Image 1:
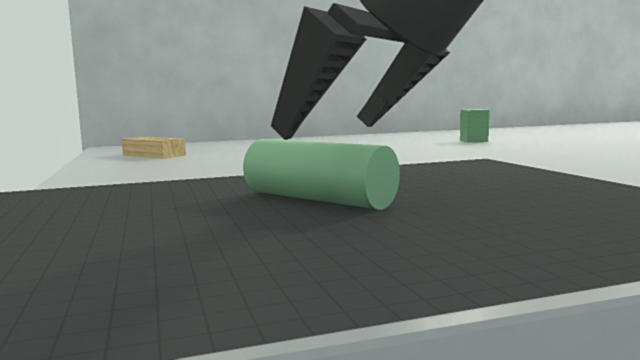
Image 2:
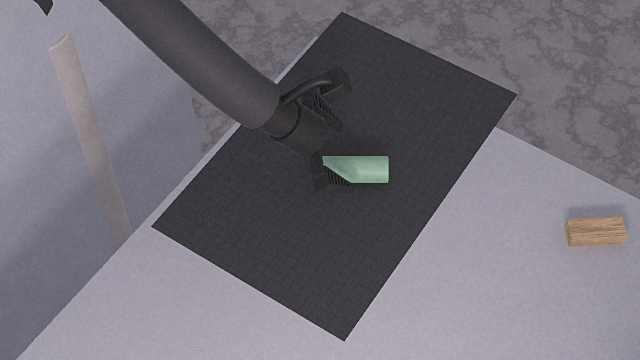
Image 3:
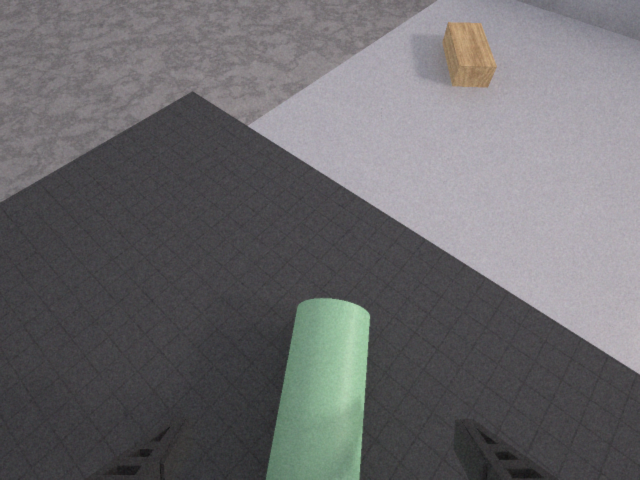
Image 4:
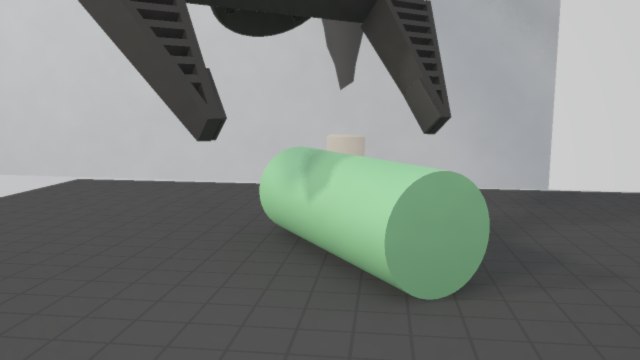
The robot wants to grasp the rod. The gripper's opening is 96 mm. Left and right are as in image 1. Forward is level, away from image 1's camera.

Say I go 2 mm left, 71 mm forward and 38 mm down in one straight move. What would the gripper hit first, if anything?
The rod
